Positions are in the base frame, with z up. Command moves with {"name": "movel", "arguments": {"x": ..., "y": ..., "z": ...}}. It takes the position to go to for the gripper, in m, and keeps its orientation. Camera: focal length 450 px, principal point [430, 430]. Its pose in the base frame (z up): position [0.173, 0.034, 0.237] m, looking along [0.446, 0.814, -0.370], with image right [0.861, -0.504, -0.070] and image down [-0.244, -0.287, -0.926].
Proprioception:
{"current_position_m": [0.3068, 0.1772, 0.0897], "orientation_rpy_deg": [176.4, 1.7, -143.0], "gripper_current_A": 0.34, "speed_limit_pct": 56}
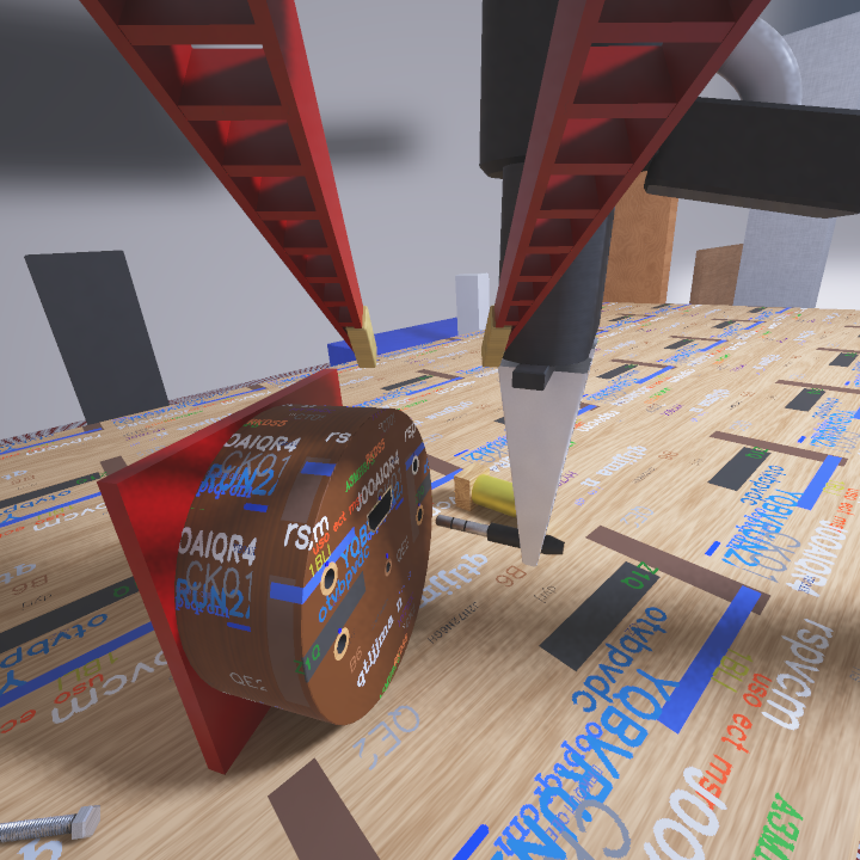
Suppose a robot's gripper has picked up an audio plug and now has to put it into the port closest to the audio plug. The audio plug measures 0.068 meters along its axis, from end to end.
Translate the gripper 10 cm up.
{"name": "movel", "arguments": {"x": 0.3068, "y": 0.1772, "z": 0.1897}}
